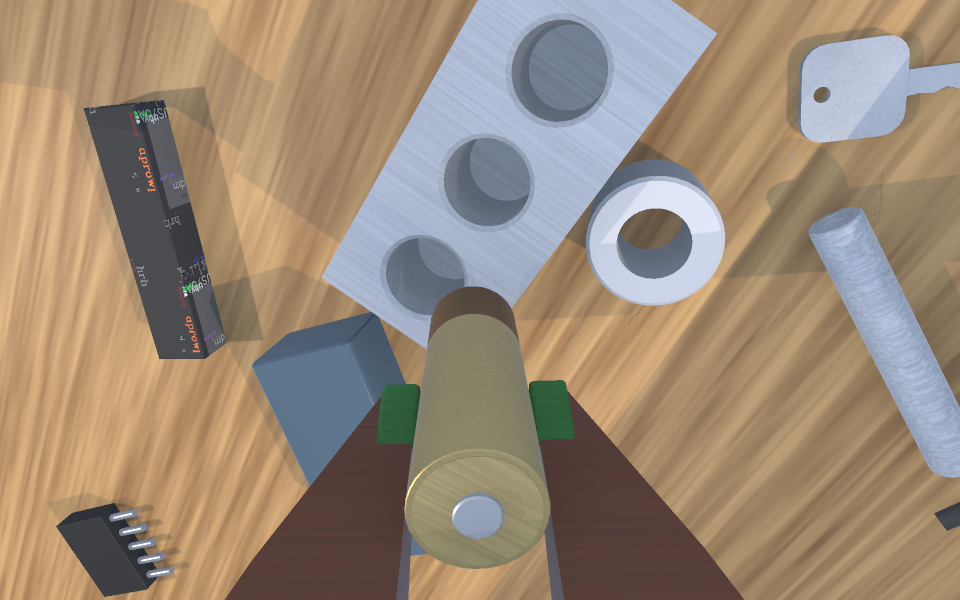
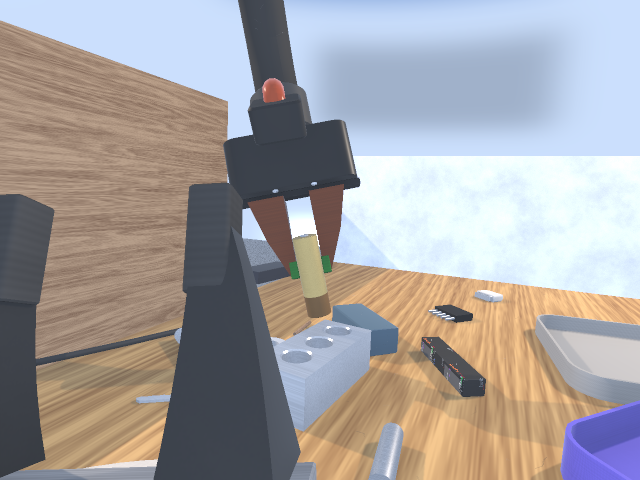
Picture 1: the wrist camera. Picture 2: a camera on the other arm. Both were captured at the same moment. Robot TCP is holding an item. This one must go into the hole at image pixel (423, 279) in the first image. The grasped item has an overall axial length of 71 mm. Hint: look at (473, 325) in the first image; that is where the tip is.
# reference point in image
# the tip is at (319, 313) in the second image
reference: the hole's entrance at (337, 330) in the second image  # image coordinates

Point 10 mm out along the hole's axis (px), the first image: (412, 292)
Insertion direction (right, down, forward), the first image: [0.20, -0.36, 0.91]
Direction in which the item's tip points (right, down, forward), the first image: [-0.02, -0.34, 0.94]
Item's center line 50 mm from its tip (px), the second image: (308, 258)
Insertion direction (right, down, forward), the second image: [-0.04, 0.99, 0.12]
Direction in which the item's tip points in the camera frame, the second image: [0.18, 0.97, 0.16]
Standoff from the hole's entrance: 12.4 mm
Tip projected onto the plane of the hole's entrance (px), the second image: (319, 327)
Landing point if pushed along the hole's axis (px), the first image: (483, 307)

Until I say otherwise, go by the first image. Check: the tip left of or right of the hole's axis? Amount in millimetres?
Right, 16.2 mm

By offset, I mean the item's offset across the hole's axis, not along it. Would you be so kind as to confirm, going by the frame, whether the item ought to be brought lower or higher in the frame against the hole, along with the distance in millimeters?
Higher, 6.8 mm

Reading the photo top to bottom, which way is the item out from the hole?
Toward the bottom

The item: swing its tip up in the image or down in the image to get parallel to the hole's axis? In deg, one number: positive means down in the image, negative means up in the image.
-2

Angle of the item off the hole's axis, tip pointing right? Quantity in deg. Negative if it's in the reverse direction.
-13

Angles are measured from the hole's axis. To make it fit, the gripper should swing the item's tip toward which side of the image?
Right

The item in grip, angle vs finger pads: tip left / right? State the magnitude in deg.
0°
